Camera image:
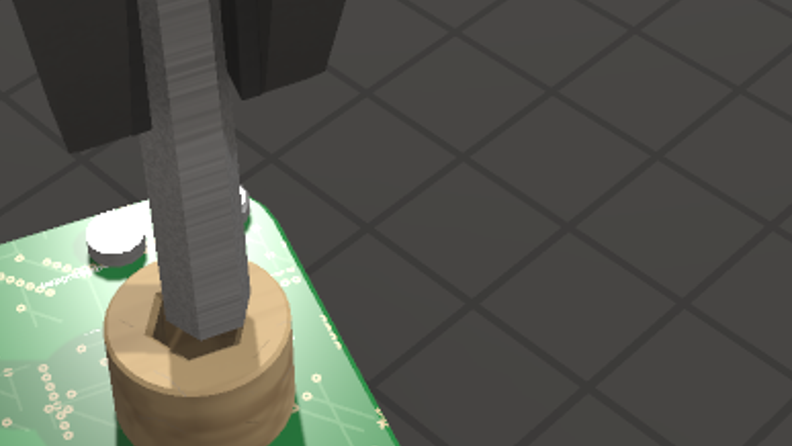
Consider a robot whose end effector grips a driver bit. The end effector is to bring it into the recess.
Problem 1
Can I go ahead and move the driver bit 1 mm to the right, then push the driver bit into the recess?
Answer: No. That move goes the wrong way. Shift the driver bit 1 mm to the left. Then guide it straight in.
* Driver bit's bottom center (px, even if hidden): [209, 309]
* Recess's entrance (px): [196, 318]
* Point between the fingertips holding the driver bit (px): [189, 99]
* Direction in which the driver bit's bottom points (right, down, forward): [0.07, 0.78, 0.62]
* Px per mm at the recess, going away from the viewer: 8.0
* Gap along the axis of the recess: 1 mm
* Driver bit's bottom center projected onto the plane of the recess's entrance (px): [209, 318]
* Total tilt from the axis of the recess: 1°
